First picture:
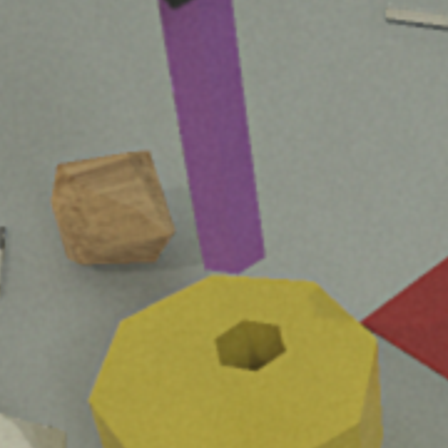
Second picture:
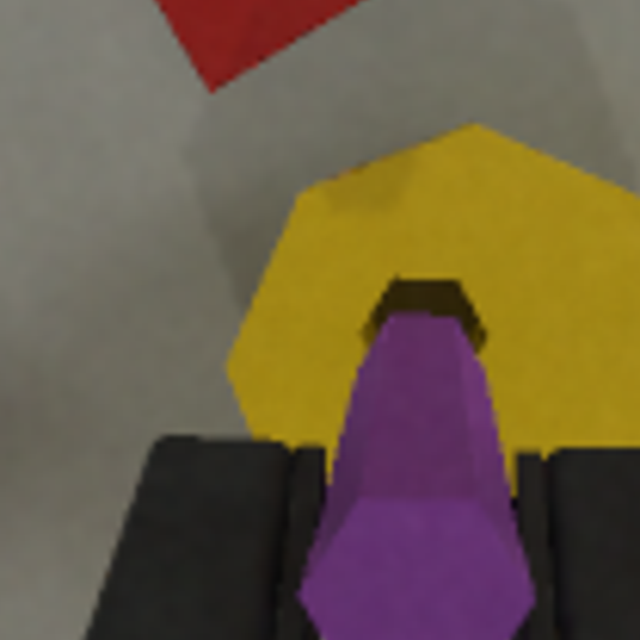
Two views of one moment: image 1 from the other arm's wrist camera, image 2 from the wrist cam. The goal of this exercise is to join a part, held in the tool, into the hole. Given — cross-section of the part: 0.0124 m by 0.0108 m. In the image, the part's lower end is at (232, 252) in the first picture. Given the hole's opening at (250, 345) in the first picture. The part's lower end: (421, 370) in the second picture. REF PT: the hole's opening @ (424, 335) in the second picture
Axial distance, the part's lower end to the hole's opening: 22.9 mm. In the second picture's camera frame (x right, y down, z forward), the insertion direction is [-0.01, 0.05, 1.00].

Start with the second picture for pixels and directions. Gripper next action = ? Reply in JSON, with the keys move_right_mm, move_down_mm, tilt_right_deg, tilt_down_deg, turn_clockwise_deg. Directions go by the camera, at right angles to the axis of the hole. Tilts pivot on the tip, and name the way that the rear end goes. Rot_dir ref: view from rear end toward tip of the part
{"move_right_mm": 0.1, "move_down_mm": -0.4, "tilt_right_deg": 0, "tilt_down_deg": 0, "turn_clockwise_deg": 0}
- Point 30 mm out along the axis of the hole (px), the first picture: (230, 220)
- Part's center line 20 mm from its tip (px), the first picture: (218, 160)
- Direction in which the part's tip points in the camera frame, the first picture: [0.02, 0.63, 0.78]
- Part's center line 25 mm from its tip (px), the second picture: (420, 414)
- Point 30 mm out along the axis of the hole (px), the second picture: (422, 376)
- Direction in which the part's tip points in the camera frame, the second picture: [-0.02, 0.05, 1.00]
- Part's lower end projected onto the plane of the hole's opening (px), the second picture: (422, 339)
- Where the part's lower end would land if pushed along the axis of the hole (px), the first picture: (247, 345)

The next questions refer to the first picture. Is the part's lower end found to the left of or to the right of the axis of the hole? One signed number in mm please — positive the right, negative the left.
-0.4
